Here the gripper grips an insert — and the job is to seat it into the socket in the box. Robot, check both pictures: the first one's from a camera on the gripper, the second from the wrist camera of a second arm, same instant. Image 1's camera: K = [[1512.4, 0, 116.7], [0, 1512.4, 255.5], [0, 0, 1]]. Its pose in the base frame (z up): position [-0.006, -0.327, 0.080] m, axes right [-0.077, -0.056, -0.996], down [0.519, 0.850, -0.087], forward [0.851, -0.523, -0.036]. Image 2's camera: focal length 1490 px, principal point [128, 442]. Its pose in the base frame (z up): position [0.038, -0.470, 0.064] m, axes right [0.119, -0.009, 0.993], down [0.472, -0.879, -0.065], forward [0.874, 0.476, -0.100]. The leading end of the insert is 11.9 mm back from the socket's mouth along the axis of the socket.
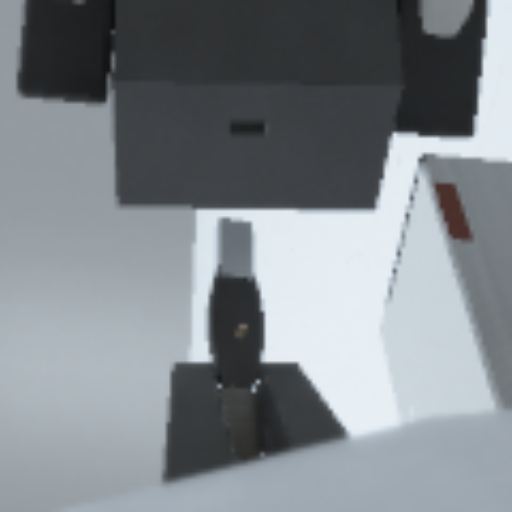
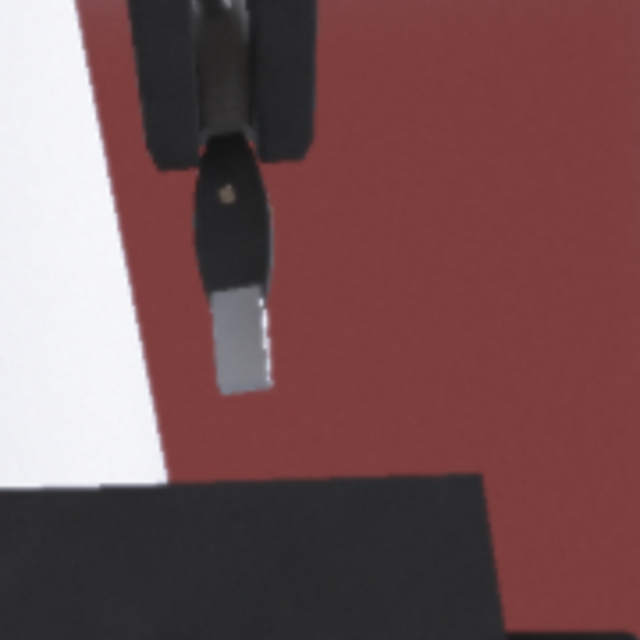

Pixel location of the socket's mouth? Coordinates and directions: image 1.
[247, 128]
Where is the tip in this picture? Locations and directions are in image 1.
[234, 223]
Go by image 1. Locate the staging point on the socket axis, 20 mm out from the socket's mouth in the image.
[248, 280]
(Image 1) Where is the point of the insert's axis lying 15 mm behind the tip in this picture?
[236, 340]
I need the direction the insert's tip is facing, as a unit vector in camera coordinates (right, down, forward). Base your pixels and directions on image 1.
[0.03, -0.81, 0.59]
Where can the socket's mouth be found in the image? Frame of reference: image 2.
[234, 531]
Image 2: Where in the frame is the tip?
[244, 387]
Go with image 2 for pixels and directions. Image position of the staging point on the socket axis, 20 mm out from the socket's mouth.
[219, 281]
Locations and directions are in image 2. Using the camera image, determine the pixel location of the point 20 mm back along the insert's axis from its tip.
[227, 154]
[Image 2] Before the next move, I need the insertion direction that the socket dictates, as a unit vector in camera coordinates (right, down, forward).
[0.03, 0.89, -0.46]
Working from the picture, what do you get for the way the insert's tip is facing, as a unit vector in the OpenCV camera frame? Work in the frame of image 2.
[0.03, 0.91, -0.41]
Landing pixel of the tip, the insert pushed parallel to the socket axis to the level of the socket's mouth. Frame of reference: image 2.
[255, 539]
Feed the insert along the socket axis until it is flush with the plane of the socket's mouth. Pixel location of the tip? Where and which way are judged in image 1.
[234, 136]
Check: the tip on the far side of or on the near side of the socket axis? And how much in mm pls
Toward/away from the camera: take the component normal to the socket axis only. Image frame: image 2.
1.6 mm to the far side
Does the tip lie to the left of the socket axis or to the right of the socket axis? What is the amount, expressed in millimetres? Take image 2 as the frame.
1.3 mm right
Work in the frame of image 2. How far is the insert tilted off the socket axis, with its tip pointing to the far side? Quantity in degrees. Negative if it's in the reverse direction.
3
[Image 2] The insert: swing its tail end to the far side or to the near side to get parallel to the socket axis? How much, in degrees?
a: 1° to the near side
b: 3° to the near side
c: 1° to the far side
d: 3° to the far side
d
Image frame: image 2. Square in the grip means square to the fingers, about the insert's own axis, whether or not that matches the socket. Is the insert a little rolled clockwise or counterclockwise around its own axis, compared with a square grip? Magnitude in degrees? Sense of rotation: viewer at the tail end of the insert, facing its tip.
Can't tell exactly from this view: probably between 26° clockwise and 6° counterclockwise. I'd look again from closer, or from another side.
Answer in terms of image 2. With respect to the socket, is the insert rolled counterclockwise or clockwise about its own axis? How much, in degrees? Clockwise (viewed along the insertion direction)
Hard to tell from this view: somewhere between 35° clockwise and 3° clockwise. I'd look again from closer, or from another side.
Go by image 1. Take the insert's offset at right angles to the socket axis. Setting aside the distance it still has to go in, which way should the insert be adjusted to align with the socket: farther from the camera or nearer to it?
Nearer
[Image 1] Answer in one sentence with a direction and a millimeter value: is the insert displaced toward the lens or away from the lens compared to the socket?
It is displaced 1.4 mm away from the lens.
